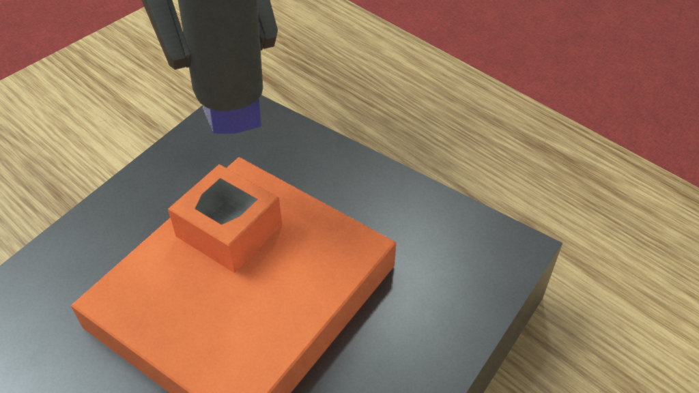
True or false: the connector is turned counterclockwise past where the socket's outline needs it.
False
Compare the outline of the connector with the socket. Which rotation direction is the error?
Clockwise
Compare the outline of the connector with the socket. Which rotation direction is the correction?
Counterclockwise
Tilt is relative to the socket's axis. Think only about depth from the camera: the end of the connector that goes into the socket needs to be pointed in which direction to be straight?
Toward the camera
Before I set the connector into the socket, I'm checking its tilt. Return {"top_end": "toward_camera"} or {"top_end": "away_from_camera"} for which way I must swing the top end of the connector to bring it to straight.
{"top_end": "away_from_camera"}
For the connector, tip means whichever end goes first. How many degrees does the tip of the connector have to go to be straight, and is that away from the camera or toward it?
2°, toward the camera
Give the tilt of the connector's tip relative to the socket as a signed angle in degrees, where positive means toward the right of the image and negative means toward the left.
-2°
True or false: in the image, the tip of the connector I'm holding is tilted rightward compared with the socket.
False
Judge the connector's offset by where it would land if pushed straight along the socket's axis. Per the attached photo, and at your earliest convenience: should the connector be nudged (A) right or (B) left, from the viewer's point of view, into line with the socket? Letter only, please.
B
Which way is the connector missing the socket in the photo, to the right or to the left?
It's missing it to the right.
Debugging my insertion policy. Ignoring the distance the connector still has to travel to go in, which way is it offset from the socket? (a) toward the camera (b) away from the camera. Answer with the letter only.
b
